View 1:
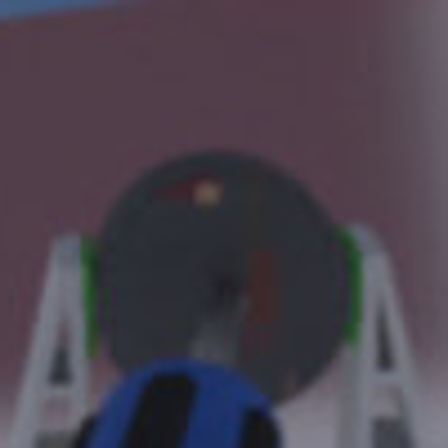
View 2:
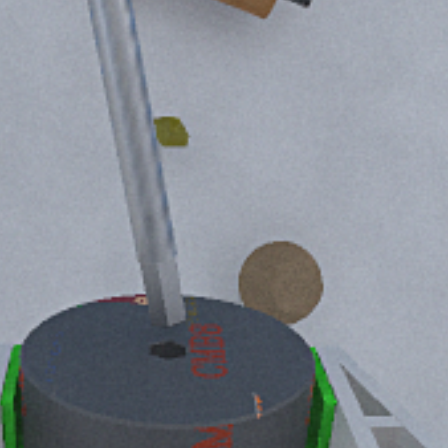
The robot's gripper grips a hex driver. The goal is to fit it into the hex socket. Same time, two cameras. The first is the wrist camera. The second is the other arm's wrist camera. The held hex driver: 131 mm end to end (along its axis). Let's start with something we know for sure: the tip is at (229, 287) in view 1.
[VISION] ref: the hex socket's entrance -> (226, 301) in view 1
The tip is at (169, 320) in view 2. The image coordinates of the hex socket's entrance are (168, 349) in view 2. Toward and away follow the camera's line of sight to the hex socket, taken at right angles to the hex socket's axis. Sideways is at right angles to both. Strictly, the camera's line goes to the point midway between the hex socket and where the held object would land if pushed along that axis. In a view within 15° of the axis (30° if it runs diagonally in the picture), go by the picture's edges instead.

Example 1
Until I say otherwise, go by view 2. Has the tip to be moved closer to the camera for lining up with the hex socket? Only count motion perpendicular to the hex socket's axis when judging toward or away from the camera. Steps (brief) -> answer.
View 2: tip at (169, 320), hex socket at (168, 349)
View 1: tip at (229, 287), hex socket at (226, 301)
Let g be the gap along the axis, d the offset away from view 2's camera, and s the offset to the right in view 2
s ≈ 0.0 mm
In view 2 it looks 4.2 mm out along the axis: 0.9 g + 0.44 d = 4.2
In view 1 it looks -1.9 mm out along the axis: 0.34 g - 0.87 d + 0.36 s = -1.9
Solving: g = 3.0 mm, d = 3.4 mm
Answer: Yes
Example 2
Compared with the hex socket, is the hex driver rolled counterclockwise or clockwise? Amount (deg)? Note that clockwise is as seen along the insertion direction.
Unclear from this view: probably between 8° clockwise and 23° counterclockwise. I'd look again from closer, or from another side.
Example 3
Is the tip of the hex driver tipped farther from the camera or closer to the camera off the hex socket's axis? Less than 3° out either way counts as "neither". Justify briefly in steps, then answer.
If it were straight, the hex driver would be seen about 66° from end-on
It's seen about 67° from end-on
Its tail end leans 67 - 66 = 1° farther from the camera, so its tip points closer to the camera
Answer: neither
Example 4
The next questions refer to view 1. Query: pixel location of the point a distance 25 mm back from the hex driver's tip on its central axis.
(216, 340)
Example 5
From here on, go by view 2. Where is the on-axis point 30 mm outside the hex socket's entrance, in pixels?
(175, 142)
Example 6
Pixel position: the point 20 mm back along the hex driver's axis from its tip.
(144, 188)
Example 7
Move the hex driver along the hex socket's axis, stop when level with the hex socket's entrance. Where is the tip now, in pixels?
(168, 339)
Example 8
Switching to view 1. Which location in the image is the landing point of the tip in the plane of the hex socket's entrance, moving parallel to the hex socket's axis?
(227, 281)
